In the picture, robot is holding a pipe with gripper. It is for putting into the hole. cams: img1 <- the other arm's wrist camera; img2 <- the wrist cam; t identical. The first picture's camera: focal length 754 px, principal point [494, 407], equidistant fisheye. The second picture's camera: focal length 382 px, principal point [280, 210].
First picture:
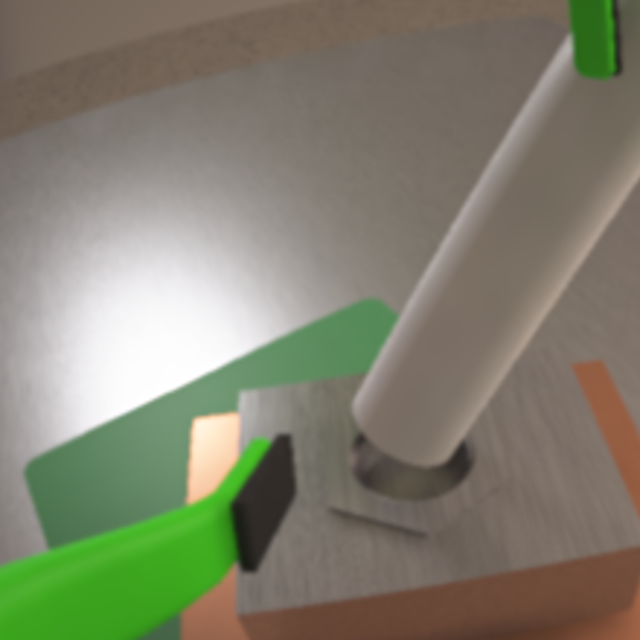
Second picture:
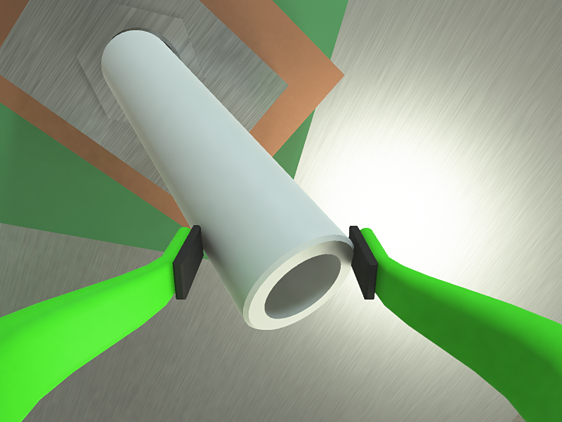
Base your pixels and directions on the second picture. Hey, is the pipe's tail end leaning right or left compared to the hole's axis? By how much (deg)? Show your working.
Tip at [138, 66]
50 mm back along its center line: [177, 118]
If it were straight, that would be at [106, 75]
The difference has a component of 60.0 px right
At about 2.9 px/mm, that's 60.0 / 2.9 = 20.7 mm
Its tail end leans asin(20.7 / 50) = 24° that way, so its tip points left
Final answer: right, 24°

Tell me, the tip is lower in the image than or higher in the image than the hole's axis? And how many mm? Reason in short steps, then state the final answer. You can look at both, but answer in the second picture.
Tip at [138, 66], hole at [143, 70]
Gap along the axis ≈ 10.0 mm
Pushed straight in, it lands at [143, 65]
Its miss has a component of 5.0 px up in the image
Scale that way ≈ 2.24 px/mm
Offset = 5.0 / 2.24 = 2.2 mm
Final answer: higher, 2.2 mm

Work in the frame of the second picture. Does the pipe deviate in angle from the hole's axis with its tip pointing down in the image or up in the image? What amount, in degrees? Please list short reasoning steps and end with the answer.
Tip at [138, 66]
50 mm back along its center line: [177, 118]
If it were straight, that would be at [106, 75]
The difference has a component of 46.2 px down in the image
At about 2.94 px/mm, that's 46.2 / 2.94 = 15.7 mm
Its tail end leans asin(15.7 / 50) = 18° that way, so its tip points up in the image
Final answer: up, 18°

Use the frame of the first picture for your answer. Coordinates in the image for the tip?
[403, 425]

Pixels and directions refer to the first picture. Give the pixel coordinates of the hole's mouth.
[412, 453]

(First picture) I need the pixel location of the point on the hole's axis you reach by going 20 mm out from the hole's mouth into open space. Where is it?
[406, 403]

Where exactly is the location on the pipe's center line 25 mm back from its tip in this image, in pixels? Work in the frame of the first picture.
[444, 359]

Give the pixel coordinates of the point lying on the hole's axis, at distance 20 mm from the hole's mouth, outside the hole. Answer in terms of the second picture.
[134, 73]

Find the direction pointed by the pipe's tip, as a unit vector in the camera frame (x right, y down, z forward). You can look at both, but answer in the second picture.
[-0.51, -0.61, 0.60]

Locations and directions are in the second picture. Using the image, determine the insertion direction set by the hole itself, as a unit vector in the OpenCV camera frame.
[-0.12, -0.40, 0.91]

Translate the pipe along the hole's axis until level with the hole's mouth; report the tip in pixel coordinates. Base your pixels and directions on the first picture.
[406, 449]

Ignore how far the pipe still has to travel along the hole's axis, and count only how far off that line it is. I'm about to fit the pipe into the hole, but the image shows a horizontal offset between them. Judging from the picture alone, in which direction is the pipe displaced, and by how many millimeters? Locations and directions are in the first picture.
Left, 1.5 mm.

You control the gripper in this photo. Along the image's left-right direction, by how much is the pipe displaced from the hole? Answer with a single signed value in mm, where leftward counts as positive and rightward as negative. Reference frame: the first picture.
+1.5 mm
